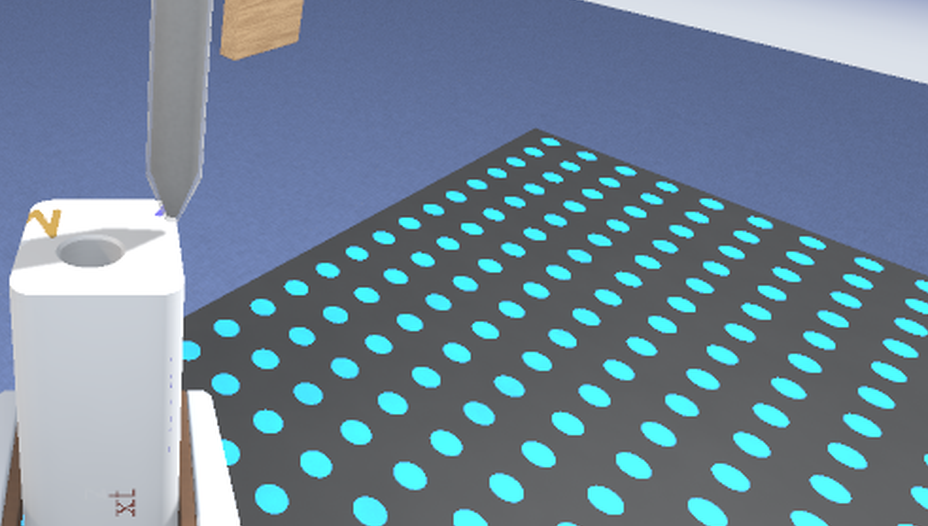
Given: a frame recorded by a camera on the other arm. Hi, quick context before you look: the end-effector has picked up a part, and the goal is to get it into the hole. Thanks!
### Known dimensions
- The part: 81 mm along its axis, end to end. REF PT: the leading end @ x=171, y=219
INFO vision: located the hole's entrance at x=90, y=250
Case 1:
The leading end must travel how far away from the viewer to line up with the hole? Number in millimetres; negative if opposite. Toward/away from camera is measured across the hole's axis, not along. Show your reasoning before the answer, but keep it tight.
Leading end at x=171, y=219, hole at x=90, y=250
Gap along the axis ≈ 2.0 mm
Pushed straight in, it lands at x=171, y=231
Its miss has a component of 19.3 px away from the viewer
Scale that way ≈ 3.12 px/mm
Offset = 19.3 / 3.12 = 6.2 mm
Final answer: -6.2

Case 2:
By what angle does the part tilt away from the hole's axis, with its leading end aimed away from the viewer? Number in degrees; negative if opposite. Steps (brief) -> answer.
If it were straight, the part would be seen about 64° from end-on
It's seen about 62° from end-on
Its tail end leans 64 - 62 = 2° toward the viewer, so its leading end points away from the viewer
Final answer: 2

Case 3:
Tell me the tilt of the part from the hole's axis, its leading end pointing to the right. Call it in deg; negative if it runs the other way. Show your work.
Leading end at x=171, y=219
30 mm back along its center line: x=180, y=26
If it were straight, that would be at x=175, y=23
The difference has a component of 4.4 px to the right
At about 7.23 px/mm, that's 4.4 / 7.23 = 0.6 mm
Its tail end leans asin(0.6 / 30) = 1° that way, so its leading end points to the left
Final answer: -1

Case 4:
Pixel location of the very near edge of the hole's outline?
x=89, y=265

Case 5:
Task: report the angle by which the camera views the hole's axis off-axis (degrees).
62°

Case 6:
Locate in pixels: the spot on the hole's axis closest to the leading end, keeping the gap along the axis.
x=90, y=238
